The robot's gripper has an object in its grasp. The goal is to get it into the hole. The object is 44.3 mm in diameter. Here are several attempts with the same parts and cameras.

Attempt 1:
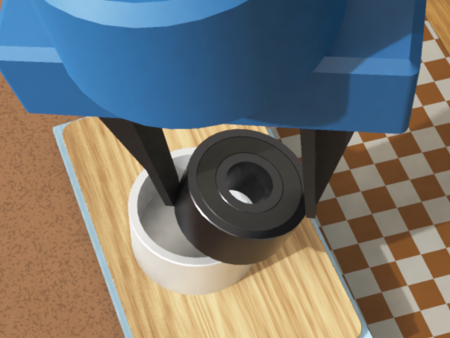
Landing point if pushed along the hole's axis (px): (232, 216)
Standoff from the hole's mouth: 5 mm

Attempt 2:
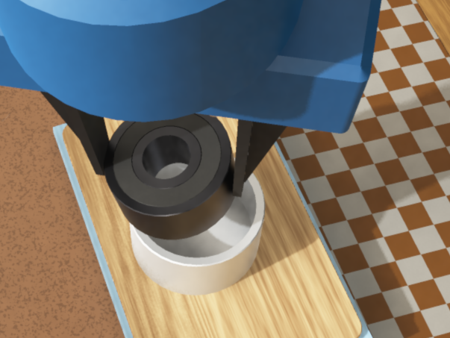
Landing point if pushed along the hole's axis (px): (176, 203)
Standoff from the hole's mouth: 14 mm

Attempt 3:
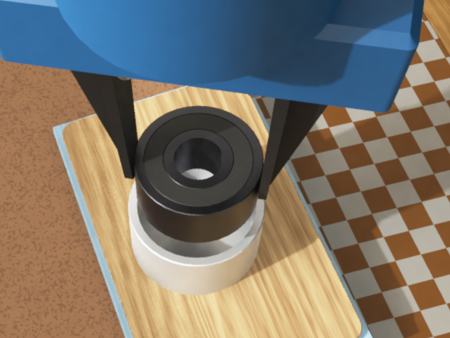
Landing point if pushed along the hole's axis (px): (196, 204)
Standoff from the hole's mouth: 12 mm

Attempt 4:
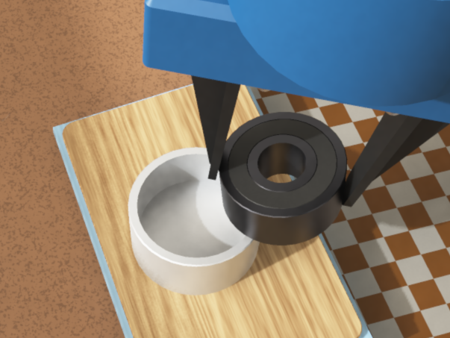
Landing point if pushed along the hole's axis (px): (281, 196)
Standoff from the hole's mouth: 3 mm

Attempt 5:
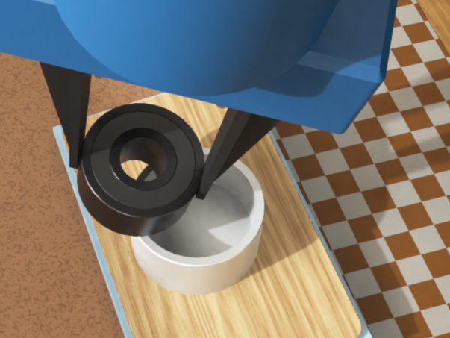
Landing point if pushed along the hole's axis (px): (135, 187)
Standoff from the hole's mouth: 5 mm

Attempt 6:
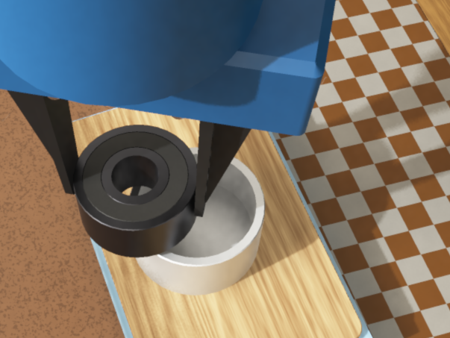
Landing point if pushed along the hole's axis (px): (139, 210)
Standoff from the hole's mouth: 4 mm

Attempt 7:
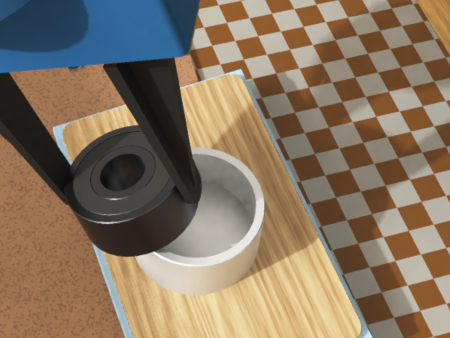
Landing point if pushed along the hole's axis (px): (141, 216)
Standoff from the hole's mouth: 7 mm

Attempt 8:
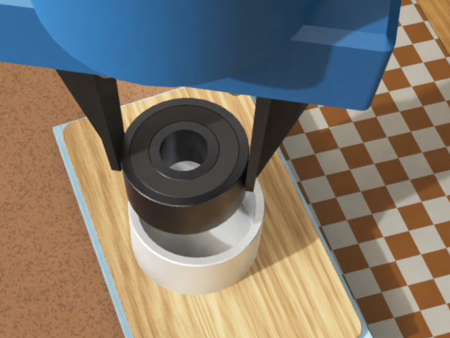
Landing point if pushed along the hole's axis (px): (185, 198)
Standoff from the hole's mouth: 13 mm
